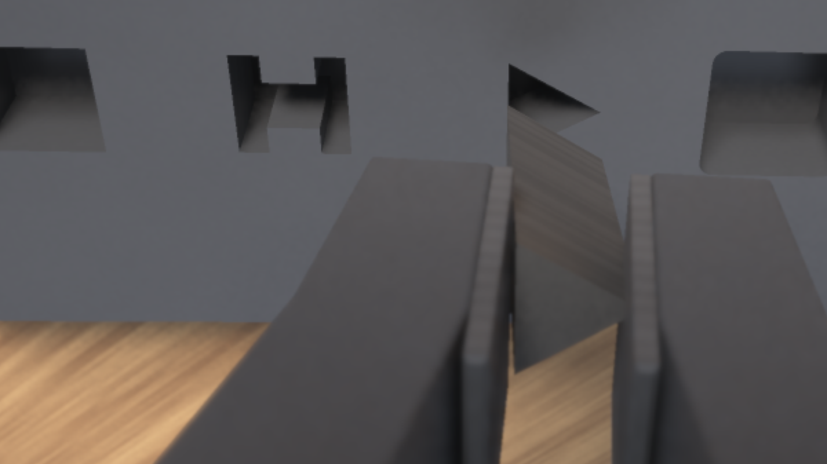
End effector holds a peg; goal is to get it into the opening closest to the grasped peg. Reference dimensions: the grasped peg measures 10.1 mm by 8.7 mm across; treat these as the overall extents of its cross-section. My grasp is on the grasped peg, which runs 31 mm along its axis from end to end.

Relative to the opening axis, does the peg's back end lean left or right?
right
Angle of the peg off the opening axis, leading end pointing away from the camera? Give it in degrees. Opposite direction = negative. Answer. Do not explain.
+14
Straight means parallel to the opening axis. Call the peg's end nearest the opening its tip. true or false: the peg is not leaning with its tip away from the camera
false
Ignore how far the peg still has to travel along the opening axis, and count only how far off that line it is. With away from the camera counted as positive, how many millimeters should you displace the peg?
2.2 mm
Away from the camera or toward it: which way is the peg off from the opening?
toward
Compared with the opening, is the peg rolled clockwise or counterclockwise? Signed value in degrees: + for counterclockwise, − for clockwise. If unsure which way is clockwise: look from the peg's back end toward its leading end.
0
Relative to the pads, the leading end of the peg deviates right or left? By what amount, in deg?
left, 5°
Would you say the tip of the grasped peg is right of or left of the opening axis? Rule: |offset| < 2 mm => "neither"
neither
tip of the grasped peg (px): (538, 158)
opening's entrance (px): (538, 111)
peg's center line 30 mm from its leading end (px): (556, 303)
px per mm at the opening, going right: 10.1
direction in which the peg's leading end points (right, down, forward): [-0.10, -0.39, 0.92]
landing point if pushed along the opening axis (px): (535, 92)
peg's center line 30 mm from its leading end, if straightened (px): (548, 388)
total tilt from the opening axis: 14°
